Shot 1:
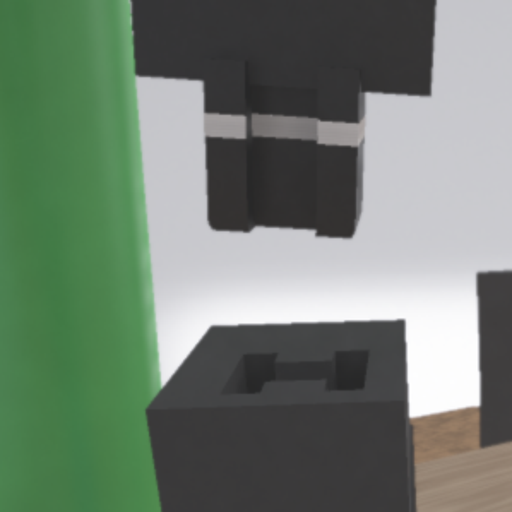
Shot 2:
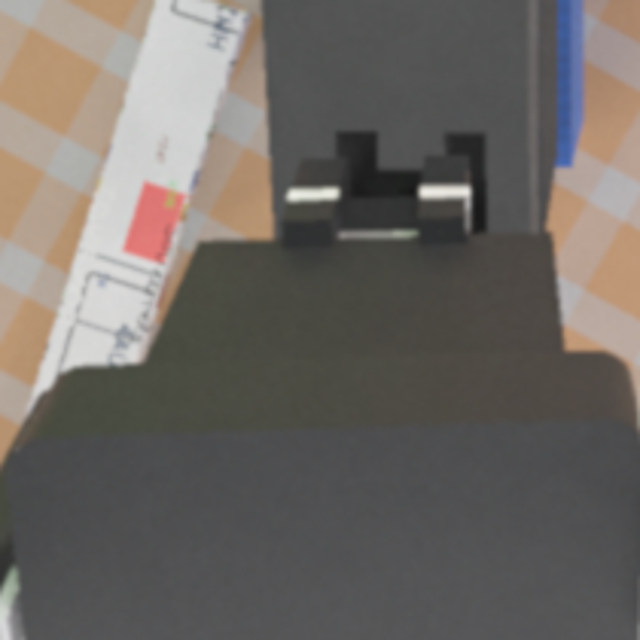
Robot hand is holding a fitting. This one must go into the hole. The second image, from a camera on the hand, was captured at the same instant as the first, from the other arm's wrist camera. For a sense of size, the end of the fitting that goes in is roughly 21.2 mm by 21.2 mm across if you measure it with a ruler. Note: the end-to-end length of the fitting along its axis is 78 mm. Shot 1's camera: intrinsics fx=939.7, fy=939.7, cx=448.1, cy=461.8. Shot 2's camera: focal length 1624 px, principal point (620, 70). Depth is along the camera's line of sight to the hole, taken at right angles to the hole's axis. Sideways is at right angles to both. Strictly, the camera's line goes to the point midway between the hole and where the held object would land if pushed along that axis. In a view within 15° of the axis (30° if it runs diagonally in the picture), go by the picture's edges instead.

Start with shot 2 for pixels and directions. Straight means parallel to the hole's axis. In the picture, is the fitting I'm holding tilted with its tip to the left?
Yes
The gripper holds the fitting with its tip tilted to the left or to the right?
The tip is tilted to the left.
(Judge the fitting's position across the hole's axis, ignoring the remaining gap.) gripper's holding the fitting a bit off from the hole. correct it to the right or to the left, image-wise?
to the right
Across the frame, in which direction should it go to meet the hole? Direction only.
right
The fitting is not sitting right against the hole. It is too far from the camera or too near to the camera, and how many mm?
Too near to the camera, by 4 mm.
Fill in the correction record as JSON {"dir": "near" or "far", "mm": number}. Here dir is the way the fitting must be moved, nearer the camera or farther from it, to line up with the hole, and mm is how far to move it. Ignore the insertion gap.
{"dir": "far", "mm": 4}
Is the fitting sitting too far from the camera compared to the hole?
No
